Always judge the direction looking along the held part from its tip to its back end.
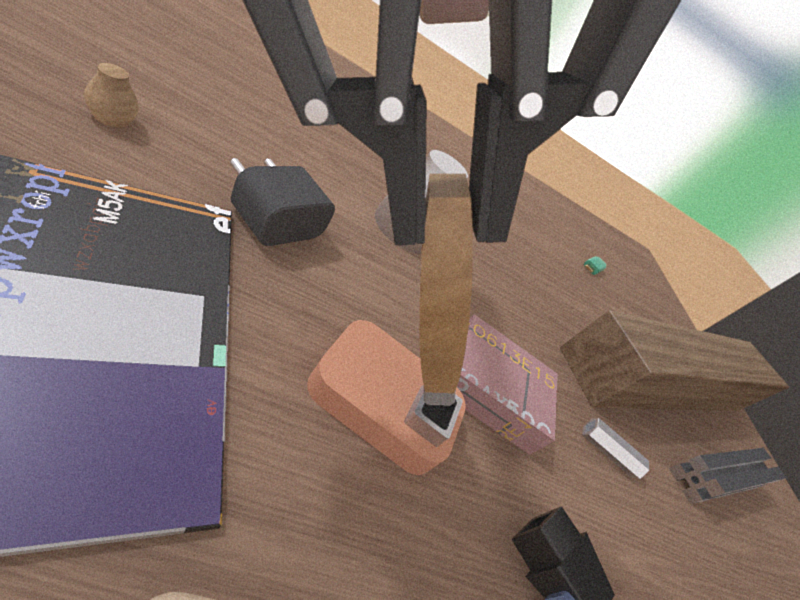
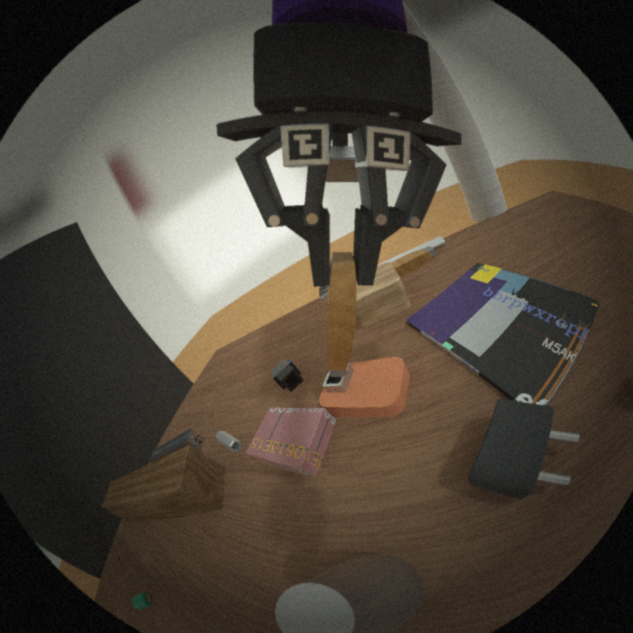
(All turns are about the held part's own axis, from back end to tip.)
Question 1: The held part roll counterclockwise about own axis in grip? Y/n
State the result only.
yes

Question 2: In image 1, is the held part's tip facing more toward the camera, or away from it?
away
